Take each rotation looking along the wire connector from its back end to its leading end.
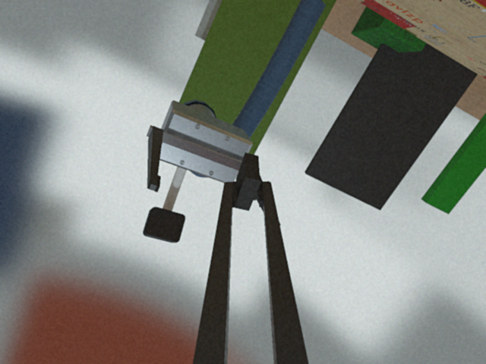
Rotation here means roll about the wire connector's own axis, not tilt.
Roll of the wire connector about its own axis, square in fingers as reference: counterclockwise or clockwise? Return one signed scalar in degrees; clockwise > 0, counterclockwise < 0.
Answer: 17.5
